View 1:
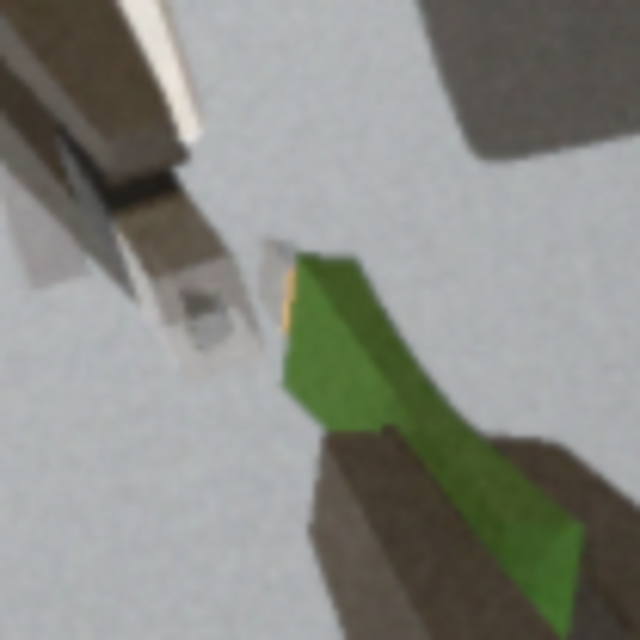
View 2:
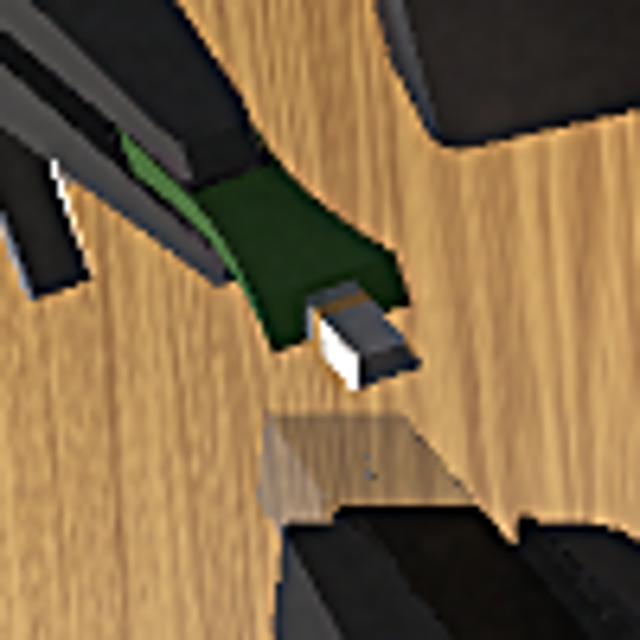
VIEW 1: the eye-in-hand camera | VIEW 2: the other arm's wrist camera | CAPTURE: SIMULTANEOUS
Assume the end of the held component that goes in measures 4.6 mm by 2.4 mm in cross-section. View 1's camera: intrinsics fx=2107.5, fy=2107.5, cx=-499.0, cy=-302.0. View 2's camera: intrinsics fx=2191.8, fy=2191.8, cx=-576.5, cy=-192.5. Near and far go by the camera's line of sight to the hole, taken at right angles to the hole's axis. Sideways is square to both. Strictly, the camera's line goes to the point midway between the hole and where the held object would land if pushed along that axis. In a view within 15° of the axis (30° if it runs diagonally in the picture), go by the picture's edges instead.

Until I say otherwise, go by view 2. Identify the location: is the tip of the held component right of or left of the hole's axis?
right

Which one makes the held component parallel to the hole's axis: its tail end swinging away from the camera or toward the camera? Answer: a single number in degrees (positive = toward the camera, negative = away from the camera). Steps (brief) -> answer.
Tip at (385, 364)
20 mm back along its center line: (269, 229)
If it were straight, that would be at (266, 225)
The difference has a component of 4.3 px away from the camera
At about 12.78 px/mm, that's 4.3 / 12.78 = 0.3 mm
Its tail end leans asin(0.3 / 20) = 1° that way, so its tip points toward the camera
Answer: 1

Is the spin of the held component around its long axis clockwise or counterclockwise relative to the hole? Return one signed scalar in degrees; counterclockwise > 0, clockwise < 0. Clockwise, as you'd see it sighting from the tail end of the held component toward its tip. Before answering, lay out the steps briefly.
Across its tip, its midline runs from (355, 375) to (416, 353)
Matched to the hole, that would run from (354, 364) to (417, 364)
So it's rolled about 22° clockwise
Answer: -22
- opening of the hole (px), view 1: (209, 318)
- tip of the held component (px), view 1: (274, 263)
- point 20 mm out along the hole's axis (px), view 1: (316, 478)
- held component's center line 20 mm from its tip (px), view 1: (389, 417)
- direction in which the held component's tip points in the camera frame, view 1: [0.01, -0.20, 0.98]
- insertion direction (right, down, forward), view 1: [0.00, -0.21, 0.98]
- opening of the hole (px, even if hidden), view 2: (330, 457)
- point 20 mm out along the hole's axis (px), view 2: (216, 306)
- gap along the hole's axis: 2.2 mm
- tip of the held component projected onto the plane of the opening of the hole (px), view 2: (401, 382)
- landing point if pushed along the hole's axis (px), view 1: (263, 248)
